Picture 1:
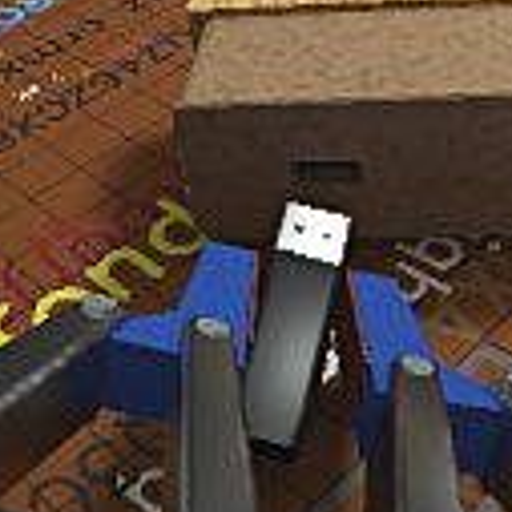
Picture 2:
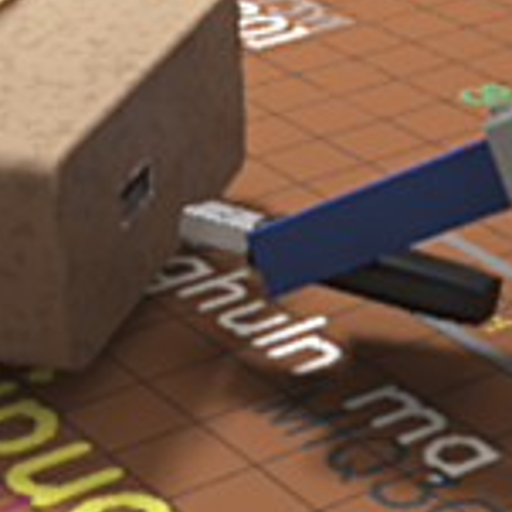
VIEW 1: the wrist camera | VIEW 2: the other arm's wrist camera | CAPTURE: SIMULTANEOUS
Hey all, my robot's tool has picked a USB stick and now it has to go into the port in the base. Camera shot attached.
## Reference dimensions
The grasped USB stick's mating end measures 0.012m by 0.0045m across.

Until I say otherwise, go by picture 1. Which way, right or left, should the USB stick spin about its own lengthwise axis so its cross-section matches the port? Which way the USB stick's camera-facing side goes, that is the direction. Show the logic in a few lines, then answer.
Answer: Across its tip, its midline runs from x=285, y=208 to x=347, y=225
Matched to the port, that would run from x=285, y=215 to x=348, y=219
So it's rolled about 18° right
Final answer: Left
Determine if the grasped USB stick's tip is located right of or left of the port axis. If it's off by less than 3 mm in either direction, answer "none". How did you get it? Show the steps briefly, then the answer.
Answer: Tip at x=316, y=217, port at x=327, y=171
Gap along the axis ≈ 10.4 mm
Pushed straight in, it lands at x=320, y=182
Its miss has a component of 5.7 px left
Scale that way ≈ 5.1 px/mm
Offset = 5.7 / 5.1 = 1.1 mm
Final answer: none
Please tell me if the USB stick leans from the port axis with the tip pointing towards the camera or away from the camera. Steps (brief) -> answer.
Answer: If it were straight, the USB stick would be seen about 42° from end-on
It's seen about 50° from end-on
Its back end leans 50 - 42 = 8° away from the camera, so its tip points towards the camera
Final answer: Towards
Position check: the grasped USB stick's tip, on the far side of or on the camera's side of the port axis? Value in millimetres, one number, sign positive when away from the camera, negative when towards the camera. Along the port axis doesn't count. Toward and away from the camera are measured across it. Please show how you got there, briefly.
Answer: Picture 1: tip at x=316, y=217, port at x=327, y=171
Picture 2: tip at x=195, y=218, port at x=135, y=192
Let g be the gap along the axis, d the offset away from picture 1's camera, and s the offset to the right in picture 1
s ≈ -1.1 mm
In picture 1 it looks 8.8 mm out along the axis: 0.63 g + 0.78 d = 8.8
In picture 2 it looks 9.6 mm out along the axis: 0.94 g + 0.09 d + 0.34 s = 9.6
Solving: g = 10.3 mm, d = 2.9 mm
Final answer: 2.9
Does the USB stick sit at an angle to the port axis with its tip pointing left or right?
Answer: Right
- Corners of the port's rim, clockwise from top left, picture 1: x=294, y=161, x=359, y=160, x=361, y=181, x=296, y=182
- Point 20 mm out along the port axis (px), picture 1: x=319, y=240
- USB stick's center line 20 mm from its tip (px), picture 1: x=295, y=301
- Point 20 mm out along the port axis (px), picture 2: x=255, y=204
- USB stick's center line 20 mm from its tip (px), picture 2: x=311, y=251
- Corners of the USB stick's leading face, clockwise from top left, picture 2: x=182, y=208, x=212, y=201, x=207, y=228, x=177, y=236
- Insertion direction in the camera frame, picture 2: [-0.97, -0.13, 0.22]
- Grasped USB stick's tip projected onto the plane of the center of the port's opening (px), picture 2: x=133, y=212
